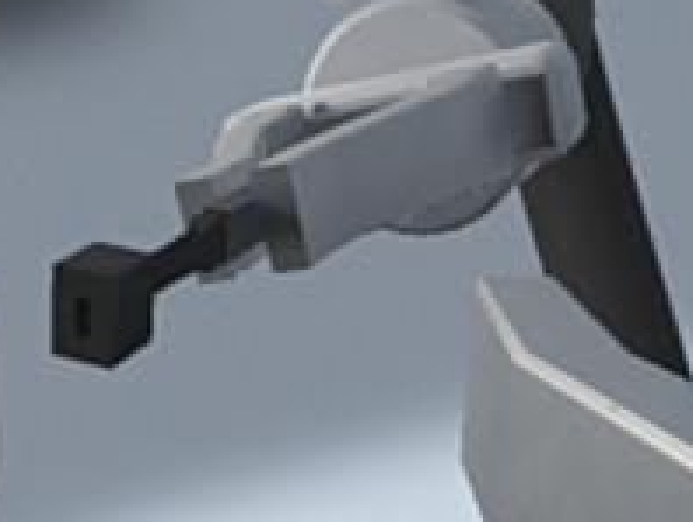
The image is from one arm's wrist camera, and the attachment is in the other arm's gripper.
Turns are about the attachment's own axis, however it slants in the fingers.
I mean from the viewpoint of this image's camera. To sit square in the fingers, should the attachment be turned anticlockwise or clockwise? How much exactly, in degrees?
anticlockwise, 20 degrees
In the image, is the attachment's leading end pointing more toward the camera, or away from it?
toward
